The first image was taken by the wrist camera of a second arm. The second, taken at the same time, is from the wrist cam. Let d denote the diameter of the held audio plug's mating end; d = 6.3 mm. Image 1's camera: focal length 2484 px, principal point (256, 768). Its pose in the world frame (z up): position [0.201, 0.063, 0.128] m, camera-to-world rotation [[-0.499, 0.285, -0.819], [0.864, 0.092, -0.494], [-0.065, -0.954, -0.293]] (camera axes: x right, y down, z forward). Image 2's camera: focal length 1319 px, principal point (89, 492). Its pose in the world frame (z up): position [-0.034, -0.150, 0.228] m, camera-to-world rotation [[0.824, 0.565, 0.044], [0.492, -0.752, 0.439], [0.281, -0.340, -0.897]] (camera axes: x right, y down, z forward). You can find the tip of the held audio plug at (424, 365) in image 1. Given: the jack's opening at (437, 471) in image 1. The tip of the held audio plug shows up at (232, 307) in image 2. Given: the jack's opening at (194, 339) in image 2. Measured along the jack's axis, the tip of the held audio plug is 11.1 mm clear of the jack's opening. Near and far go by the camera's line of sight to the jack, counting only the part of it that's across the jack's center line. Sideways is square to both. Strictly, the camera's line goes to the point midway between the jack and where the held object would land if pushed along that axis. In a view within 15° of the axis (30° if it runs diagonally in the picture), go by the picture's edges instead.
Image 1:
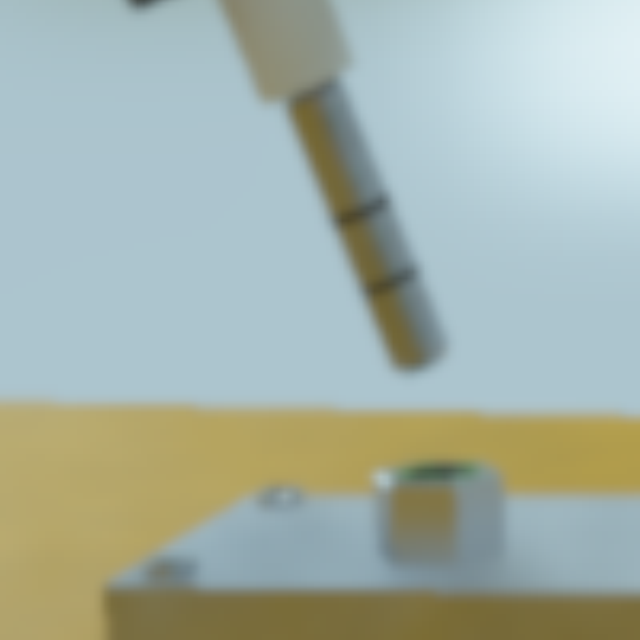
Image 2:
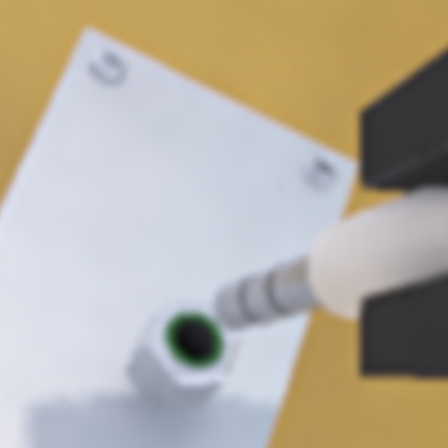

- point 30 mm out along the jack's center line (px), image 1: (424, 173)
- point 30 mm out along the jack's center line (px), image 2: (287, 222)
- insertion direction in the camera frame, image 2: [-0.28, 0.34, 0.90]
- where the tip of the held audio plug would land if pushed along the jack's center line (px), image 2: (201, 346)
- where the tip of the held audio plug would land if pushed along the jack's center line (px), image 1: (429, 473)
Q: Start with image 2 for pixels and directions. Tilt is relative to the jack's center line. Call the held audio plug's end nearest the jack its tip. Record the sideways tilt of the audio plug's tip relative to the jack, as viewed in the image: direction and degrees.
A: Left, 14°
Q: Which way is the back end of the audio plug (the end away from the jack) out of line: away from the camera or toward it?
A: Toward it
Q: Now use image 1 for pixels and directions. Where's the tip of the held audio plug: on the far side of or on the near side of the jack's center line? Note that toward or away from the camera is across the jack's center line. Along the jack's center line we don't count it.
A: near side
